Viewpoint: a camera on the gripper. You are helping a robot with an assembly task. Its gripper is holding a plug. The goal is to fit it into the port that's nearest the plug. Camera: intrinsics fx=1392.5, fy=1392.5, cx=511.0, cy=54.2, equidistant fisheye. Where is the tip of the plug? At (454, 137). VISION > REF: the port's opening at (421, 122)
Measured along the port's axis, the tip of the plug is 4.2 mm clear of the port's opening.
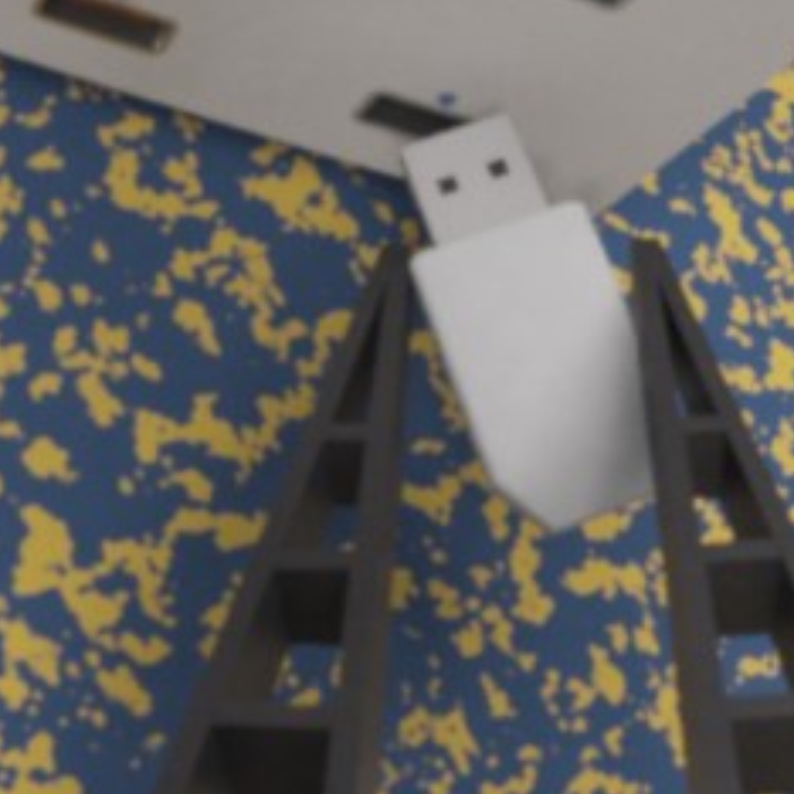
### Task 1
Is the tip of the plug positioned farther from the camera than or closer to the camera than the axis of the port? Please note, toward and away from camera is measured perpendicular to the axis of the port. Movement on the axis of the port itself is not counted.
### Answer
Closer
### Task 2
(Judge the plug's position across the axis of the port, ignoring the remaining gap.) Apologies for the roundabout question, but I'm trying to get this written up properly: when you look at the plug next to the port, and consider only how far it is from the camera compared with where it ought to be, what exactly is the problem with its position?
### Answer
It's too close to the camera
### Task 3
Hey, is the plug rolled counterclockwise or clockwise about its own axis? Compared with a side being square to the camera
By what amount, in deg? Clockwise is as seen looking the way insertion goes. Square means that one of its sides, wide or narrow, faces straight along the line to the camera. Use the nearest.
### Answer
Clockwise, 7°
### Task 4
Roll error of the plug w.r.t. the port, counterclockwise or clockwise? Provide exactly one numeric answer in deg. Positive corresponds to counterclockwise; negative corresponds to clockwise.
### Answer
33
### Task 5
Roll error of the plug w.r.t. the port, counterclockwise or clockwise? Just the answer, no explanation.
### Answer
Counterclockwise
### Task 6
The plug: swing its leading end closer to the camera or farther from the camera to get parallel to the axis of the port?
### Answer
Farther
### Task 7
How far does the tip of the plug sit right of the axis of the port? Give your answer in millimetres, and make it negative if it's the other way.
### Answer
3
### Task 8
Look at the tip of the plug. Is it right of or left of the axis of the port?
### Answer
Right
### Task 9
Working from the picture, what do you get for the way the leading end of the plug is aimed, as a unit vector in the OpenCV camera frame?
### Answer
[-0.35, -0.83, 0.42]
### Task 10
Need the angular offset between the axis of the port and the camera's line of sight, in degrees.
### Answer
56°
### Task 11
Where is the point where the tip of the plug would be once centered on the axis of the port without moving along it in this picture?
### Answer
(420, 155)
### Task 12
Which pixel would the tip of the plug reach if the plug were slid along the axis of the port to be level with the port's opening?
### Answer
(454, 103)
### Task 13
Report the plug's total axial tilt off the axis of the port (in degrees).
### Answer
22°
